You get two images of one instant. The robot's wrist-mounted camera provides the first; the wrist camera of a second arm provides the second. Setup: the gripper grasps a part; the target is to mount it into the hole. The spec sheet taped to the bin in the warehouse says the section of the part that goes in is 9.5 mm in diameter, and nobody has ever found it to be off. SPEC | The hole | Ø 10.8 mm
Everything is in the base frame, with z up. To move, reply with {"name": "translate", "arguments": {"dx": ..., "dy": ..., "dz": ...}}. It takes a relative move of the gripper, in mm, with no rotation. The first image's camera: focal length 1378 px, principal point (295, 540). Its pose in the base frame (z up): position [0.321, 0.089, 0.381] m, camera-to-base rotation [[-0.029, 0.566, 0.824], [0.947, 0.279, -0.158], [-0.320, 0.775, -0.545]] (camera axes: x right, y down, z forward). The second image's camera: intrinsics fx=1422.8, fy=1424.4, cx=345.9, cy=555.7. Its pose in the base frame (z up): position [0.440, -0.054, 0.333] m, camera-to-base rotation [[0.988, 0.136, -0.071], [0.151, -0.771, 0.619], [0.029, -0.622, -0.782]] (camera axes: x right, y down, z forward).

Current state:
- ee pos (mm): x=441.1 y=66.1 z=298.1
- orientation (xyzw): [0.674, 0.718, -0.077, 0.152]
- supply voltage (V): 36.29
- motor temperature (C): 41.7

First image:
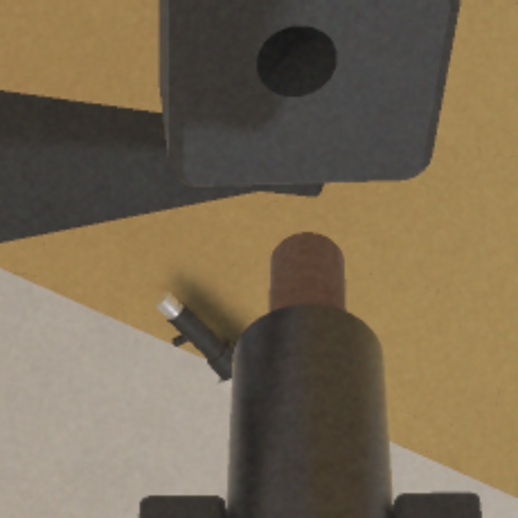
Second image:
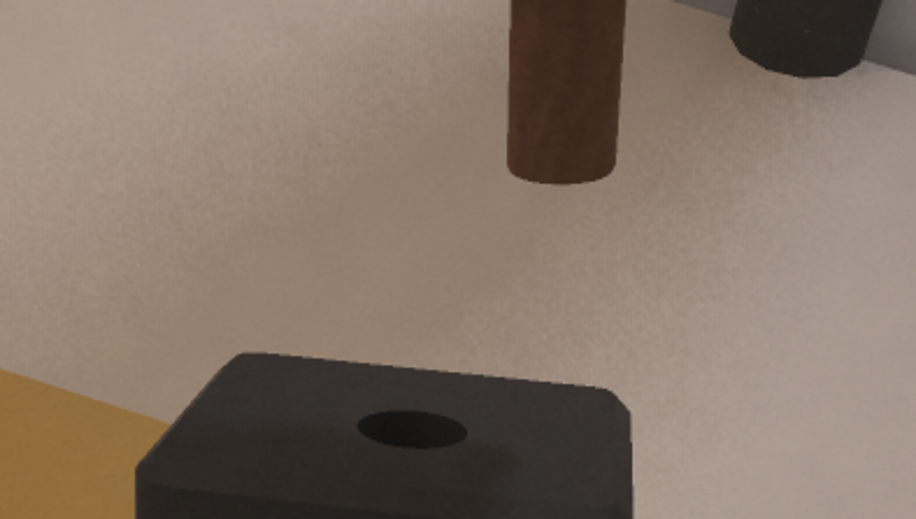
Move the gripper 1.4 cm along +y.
{"name": "translate", "arguments": {"dx": 0.0, "dy": 14.0, "dz": 0.0}}

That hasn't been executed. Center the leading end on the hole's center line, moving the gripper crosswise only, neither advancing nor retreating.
{"name": "translate", "arguments": {"dx": -11.3, "dy": 1.6, "dz": -1.3}}
